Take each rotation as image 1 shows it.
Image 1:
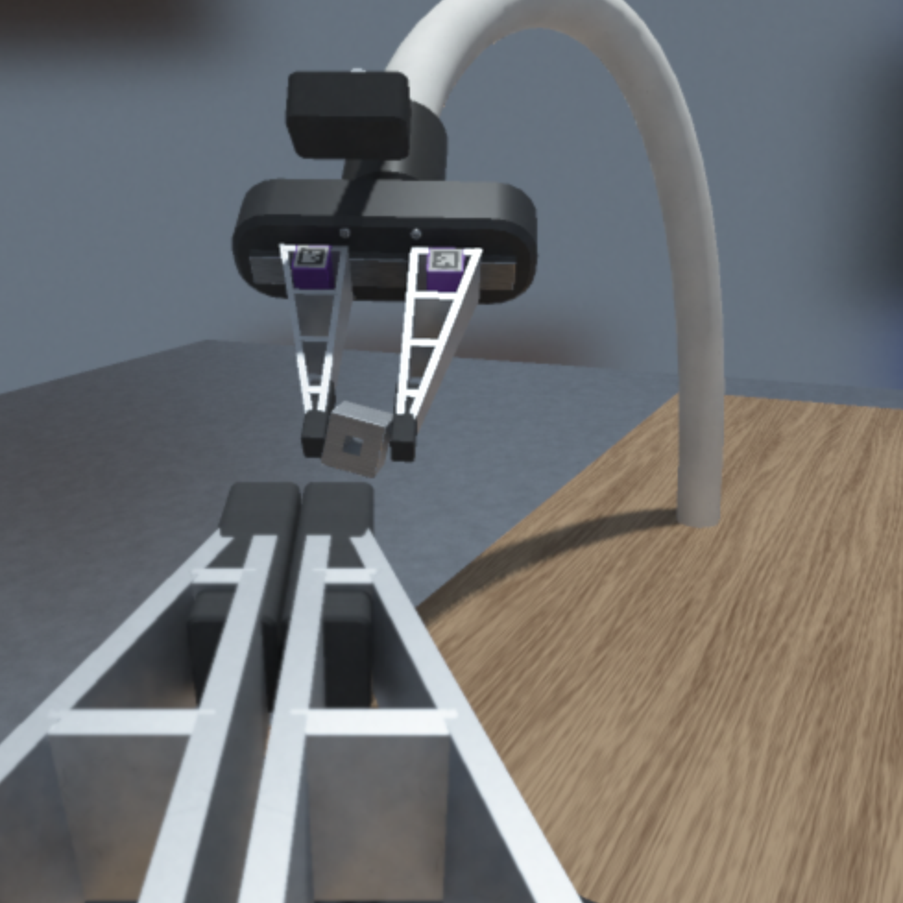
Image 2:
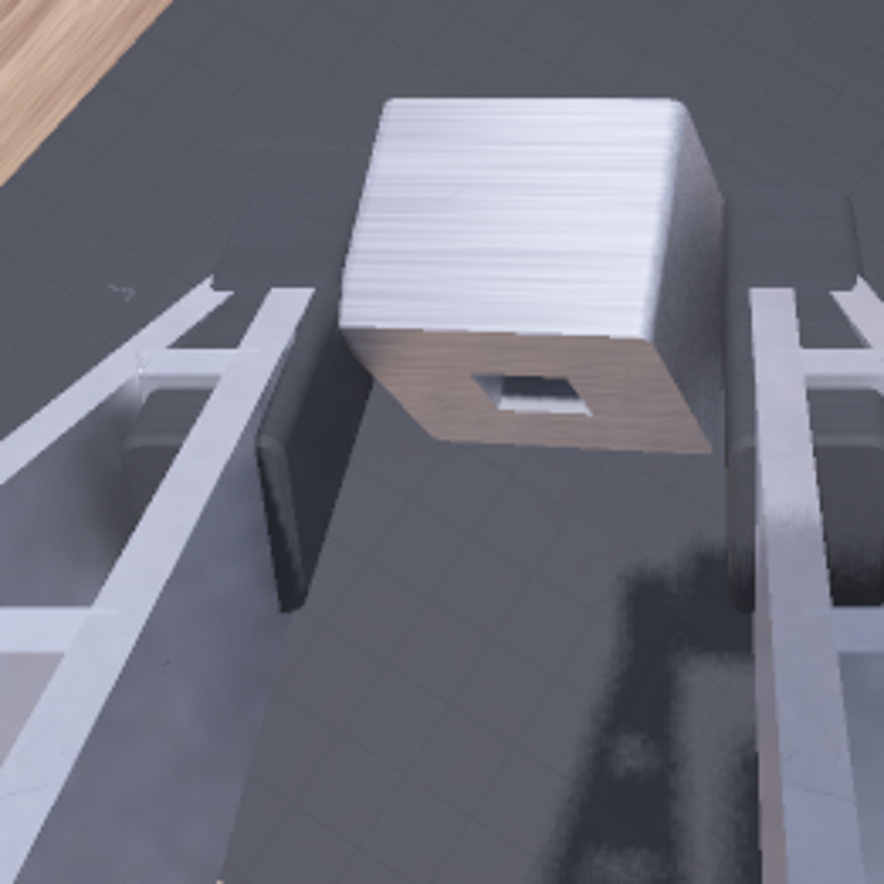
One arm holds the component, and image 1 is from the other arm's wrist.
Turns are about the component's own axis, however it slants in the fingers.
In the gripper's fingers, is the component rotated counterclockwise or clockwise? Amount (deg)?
11° clockwise
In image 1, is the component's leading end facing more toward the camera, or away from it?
toward
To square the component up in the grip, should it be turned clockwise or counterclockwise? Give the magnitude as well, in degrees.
11° counterclockwise
